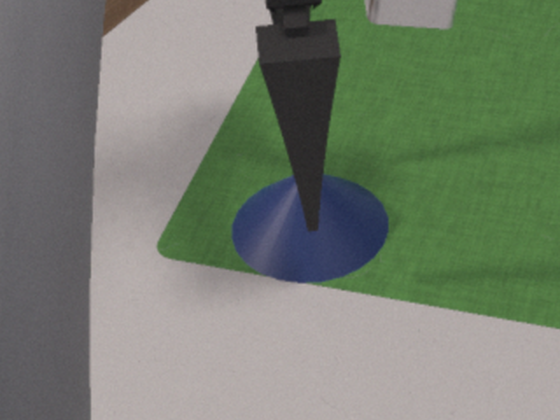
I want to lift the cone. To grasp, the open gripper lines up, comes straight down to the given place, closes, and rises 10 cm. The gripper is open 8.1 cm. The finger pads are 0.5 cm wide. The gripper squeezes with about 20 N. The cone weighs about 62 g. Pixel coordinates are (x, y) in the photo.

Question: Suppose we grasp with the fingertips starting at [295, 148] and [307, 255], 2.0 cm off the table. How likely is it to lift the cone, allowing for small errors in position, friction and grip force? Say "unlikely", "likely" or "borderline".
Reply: unlikely
